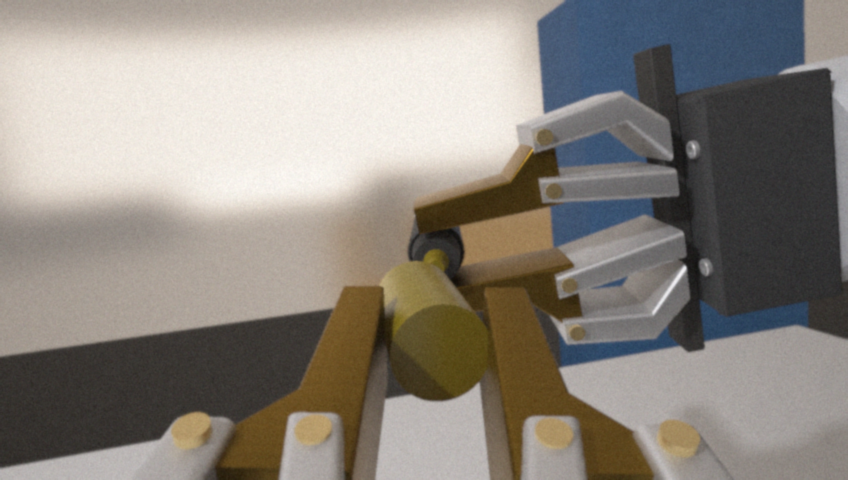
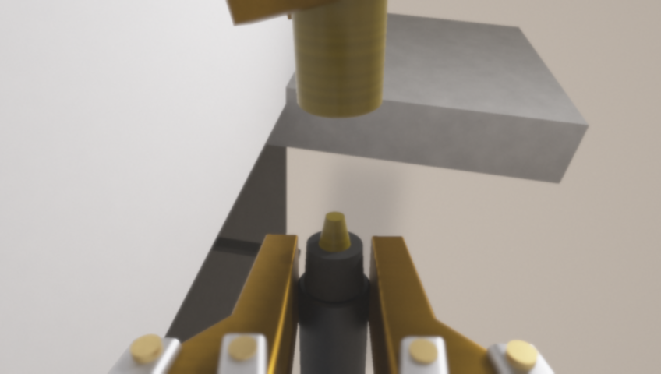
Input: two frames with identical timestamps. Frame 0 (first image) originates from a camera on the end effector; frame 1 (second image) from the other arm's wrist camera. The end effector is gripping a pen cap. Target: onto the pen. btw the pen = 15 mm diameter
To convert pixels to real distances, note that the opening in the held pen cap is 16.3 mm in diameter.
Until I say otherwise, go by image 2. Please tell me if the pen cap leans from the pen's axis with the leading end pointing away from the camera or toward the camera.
Away

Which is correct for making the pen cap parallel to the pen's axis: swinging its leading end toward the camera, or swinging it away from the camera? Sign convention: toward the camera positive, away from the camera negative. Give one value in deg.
+10

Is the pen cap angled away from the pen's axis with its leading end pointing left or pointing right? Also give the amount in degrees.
Right, 1°

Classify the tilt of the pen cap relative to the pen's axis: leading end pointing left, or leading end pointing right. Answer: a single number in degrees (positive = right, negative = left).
+1

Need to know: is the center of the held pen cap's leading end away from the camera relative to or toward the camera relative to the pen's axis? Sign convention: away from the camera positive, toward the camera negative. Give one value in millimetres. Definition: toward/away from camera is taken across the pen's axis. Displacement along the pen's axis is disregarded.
+5.0

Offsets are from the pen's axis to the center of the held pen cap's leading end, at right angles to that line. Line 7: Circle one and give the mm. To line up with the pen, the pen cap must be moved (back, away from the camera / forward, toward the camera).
Forward, toward the camera, 5.0 mm

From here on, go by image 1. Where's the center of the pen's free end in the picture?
(436, 268)

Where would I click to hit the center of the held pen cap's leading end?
(414, 298)

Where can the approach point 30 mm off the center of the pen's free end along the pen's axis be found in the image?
(436, 303)

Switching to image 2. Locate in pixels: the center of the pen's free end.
(335, 216)

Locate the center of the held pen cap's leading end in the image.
(339, 100)

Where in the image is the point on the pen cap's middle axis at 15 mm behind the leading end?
(339, 28)

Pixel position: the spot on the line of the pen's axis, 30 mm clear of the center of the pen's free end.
(336, 83)

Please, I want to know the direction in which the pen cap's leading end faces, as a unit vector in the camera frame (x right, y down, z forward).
[0.02, 0.82, 0.57]

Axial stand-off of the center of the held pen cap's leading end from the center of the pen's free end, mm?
25.5 mm

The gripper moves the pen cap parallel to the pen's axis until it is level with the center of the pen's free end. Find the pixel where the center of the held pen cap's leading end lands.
(337, 206)

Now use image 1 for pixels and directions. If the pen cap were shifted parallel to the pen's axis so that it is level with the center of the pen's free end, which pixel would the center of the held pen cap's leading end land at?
(418, 269)

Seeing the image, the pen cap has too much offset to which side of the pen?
The left
